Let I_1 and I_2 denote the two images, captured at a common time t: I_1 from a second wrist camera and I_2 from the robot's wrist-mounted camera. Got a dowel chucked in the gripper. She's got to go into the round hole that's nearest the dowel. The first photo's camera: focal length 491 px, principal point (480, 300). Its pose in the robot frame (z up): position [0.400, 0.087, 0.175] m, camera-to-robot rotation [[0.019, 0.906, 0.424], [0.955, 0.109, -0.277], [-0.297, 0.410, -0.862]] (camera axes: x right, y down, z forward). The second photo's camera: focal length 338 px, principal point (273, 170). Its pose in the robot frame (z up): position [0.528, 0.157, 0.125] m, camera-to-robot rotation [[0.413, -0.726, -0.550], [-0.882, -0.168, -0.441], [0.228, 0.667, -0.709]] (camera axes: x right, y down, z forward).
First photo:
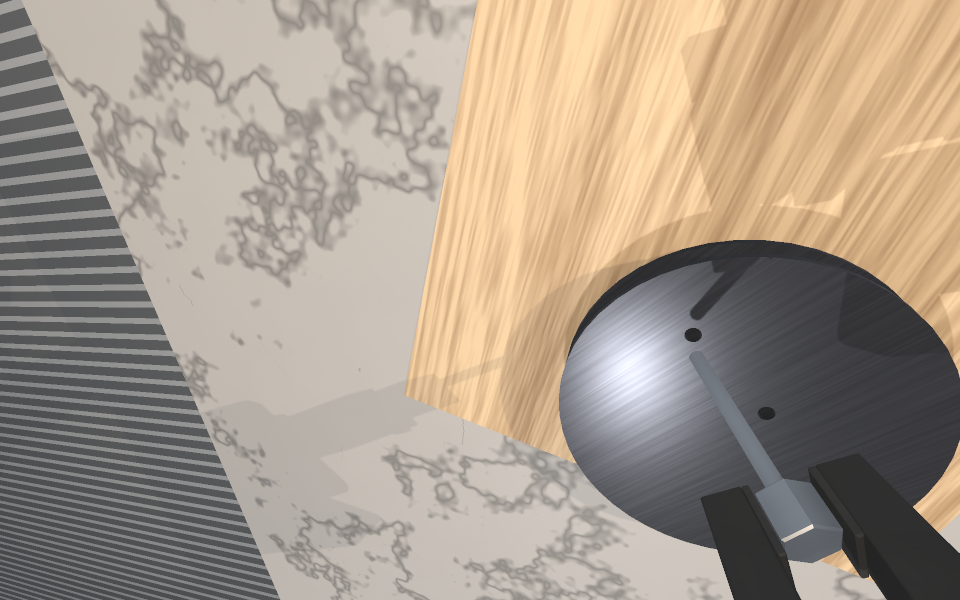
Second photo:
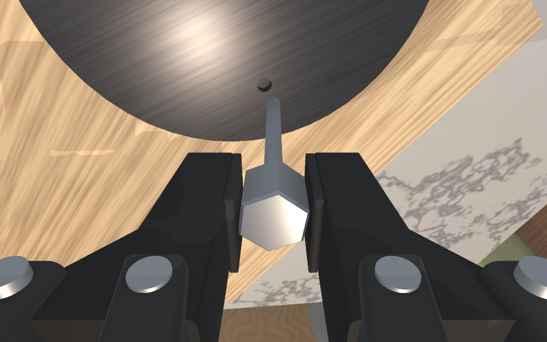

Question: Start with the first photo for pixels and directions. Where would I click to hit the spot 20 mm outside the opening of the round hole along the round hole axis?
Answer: (698, 366)
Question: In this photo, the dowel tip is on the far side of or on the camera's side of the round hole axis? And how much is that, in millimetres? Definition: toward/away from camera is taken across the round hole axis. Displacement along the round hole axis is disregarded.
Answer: 0.5 mm to the far side
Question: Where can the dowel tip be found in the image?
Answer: (696, 356)
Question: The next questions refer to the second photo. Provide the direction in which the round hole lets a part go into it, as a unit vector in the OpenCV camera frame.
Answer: [-0.23, -0.67, 0.71]
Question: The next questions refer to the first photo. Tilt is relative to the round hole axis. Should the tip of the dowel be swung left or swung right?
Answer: It should be swung right.
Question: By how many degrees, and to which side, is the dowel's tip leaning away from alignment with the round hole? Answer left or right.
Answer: 15 degrees, left
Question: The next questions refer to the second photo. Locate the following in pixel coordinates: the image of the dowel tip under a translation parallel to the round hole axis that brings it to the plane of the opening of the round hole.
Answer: (265, 83)
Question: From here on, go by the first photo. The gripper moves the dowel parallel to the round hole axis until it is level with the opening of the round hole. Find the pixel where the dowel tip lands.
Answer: (692, 336)
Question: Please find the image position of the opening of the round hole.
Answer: (693, 335)
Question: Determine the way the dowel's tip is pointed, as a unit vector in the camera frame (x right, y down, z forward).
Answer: [0.00, -0.52, 0.86]
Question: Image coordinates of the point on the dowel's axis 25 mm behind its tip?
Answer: (731, 413)
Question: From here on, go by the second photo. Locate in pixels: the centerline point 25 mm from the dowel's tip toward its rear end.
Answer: (273, 134)
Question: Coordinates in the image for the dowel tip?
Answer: (273, 102)
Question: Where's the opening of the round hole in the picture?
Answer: (264, 85)
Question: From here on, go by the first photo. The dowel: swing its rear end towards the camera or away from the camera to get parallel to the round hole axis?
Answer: Towards
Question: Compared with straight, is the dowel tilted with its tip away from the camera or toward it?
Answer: It's tilted with its tip toward the camera.
